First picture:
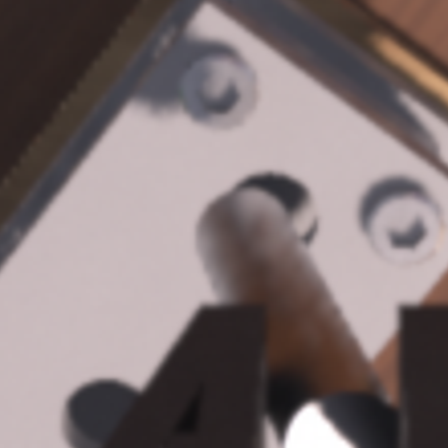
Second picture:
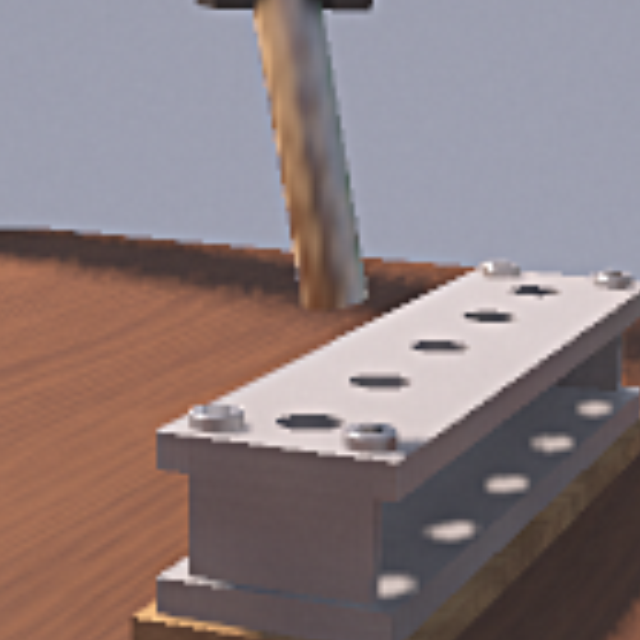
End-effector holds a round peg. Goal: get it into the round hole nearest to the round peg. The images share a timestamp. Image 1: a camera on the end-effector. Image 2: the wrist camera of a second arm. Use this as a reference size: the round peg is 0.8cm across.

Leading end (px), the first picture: (243, 235)
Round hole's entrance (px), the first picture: (270, 218)
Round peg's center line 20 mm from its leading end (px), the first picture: (284, 318)
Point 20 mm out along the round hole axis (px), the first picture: (263, 296)
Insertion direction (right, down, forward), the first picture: [0.00, -0.29, 0.96]
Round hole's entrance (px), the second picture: (310, 422)
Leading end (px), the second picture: (335, 300)
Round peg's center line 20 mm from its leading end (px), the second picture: (308, 136)
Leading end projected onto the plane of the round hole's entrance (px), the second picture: (332, 429)
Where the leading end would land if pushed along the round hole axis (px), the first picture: (249, 176)
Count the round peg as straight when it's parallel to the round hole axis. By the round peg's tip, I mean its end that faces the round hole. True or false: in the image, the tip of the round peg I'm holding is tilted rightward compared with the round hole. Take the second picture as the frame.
True
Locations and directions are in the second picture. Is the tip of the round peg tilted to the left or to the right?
The tip is tilted to the right.
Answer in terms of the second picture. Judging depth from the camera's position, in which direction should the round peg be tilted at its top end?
Away from the camera's position
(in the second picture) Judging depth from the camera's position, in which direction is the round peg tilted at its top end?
Toward the camera's position
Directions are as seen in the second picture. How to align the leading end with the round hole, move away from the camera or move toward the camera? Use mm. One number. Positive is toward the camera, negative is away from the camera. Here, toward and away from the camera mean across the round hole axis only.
-3.3
